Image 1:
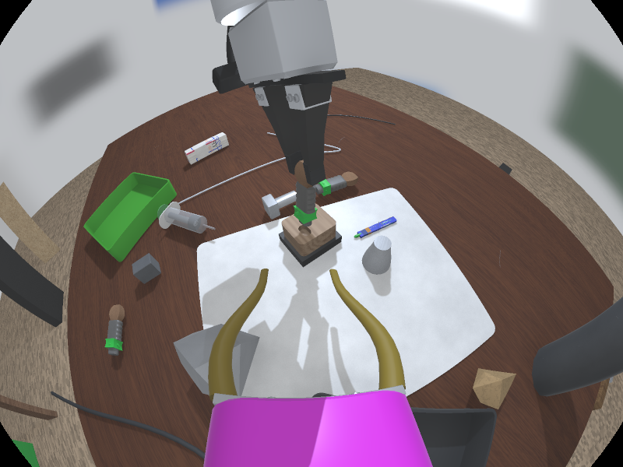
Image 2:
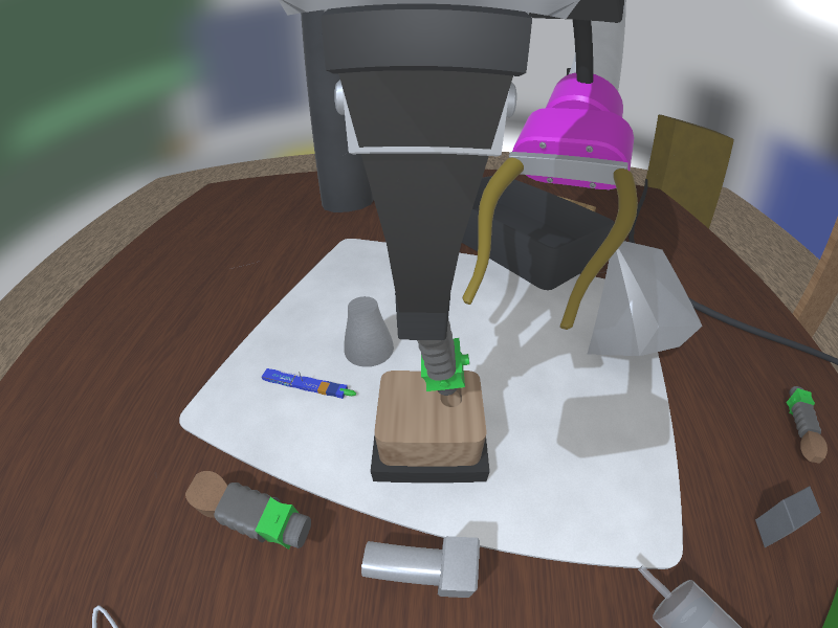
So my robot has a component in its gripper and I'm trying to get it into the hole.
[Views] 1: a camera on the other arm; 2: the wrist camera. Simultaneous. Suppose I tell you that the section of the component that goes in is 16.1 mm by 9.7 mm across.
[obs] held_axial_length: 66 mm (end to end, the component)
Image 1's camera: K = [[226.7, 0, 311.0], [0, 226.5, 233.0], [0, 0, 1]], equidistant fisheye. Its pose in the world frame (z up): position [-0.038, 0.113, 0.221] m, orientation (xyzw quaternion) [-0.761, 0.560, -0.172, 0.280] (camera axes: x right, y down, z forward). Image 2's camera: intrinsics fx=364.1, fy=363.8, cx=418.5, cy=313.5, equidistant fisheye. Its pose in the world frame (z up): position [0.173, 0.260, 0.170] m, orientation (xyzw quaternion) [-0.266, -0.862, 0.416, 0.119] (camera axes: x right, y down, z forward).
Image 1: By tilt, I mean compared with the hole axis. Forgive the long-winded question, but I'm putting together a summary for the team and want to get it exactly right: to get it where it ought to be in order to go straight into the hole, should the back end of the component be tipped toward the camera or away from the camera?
Toward
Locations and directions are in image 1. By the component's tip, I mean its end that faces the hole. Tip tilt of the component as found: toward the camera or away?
As found, the tip is tilted 11.1° toward the camera.
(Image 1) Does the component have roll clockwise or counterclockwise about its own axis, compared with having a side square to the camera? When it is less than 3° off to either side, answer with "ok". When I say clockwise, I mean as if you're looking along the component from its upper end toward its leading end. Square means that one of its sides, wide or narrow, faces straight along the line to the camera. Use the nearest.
Counterclockwise
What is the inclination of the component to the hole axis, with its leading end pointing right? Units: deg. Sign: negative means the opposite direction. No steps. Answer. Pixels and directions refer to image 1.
-5.7
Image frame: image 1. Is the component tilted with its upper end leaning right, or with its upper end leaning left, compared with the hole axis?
Right
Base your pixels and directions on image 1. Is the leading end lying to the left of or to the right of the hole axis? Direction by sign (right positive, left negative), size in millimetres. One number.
1
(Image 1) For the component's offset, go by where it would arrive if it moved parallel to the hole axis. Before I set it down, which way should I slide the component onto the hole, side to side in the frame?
Left
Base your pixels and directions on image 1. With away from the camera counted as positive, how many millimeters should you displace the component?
-2 mm
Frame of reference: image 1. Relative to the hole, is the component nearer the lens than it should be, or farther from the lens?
Farther
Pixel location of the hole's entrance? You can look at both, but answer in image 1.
(304, 230)
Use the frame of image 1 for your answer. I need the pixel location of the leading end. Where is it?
(305, 222)
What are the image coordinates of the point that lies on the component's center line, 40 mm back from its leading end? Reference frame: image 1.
(305, 188)
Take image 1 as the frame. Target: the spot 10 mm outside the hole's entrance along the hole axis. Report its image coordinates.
(304, 224)
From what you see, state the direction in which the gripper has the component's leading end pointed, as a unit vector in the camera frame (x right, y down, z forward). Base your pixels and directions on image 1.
[-0.03, 0.76, 0.64]
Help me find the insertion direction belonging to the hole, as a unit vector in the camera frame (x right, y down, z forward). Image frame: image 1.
[0.05, 0.62, 0.78]
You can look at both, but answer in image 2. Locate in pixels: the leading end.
(447, 381)
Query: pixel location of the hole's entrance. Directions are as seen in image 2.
(451, 393)
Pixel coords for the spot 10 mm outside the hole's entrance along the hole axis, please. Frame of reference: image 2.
(452, 379)
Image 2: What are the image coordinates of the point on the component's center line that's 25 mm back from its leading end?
(438, 346)
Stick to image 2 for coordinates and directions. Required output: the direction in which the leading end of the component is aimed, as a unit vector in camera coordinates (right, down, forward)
[0.20, 0.69, 0.70]
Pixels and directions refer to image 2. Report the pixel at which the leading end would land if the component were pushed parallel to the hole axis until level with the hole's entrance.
(446, 395)
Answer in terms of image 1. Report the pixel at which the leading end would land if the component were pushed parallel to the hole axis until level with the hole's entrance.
(305, 228)
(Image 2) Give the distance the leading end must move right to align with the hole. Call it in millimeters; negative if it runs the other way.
2
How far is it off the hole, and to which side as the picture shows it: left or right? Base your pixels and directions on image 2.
2 mm to the left
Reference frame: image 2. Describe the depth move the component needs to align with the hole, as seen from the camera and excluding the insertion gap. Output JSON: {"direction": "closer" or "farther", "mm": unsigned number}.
{"direction": "farther", "mm": 1}
